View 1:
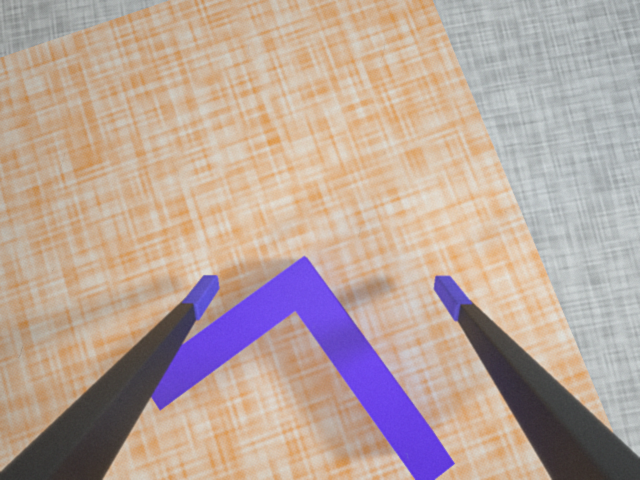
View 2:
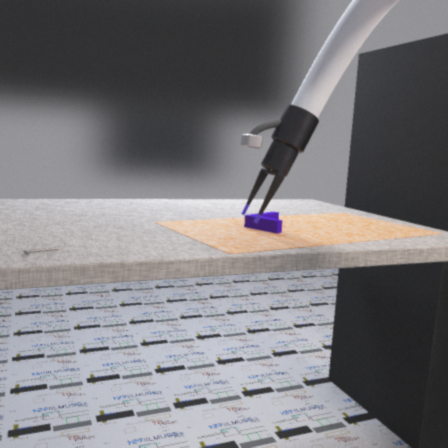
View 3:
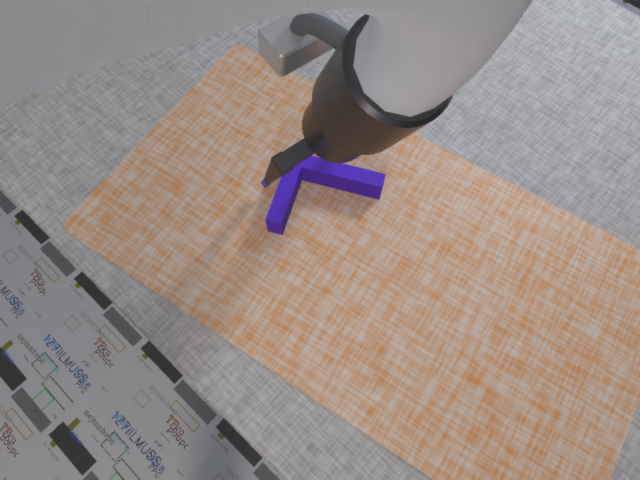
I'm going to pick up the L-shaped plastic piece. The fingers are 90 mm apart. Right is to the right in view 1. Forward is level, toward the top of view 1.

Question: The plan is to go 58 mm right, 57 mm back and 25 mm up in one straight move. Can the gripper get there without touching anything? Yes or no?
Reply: No
